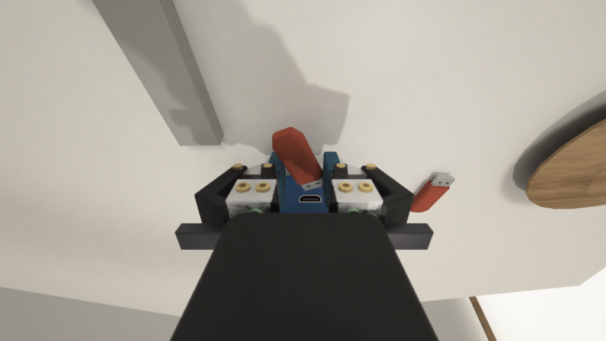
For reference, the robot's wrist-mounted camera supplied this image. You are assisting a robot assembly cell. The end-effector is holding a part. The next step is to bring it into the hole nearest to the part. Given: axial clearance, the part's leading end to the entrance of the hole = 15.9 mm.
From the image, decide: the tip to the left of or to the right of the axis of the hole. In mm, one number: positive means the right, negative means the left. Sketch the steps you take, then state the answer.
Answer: Tip at [314, 185], hole at [310, 198]
Gap along the axis ≈ 15.9 mm
Pushed straight in, it lands at [314, 199]
Its miss has a component of 3.8 px to the right
Scale that way ≈ 1.41 px/mm
Offset = 3.8 / 1.41 = 2.7 mm
Answer: +2.7
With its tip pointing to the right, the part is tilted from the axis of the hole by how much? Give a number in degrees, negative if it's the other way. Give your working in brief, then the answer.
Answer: Tip at [314, 185]
30 mm back along its center line: [296, 155]
If it were straight, that would be at [316, 151]
The difference has a component of 20.3 px to the left
At about 1.82 px/mm, that's 20.3 / 1.82 = 11.2 mm
Its tail end leans asin(11.2 / 30) = 22° that way, so its tip points to the right
Answer: +22
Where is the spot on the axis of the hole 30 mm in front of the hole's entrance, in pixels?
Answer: [311, 169]
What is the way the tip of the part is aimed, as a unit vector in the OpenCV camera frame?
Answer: [0.37, 0.60, 0.71]
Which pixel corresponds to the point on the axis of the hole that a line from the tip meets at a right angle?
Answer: [310, 184]
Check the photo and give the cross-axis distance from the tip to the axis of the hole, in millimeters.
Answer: 2.8
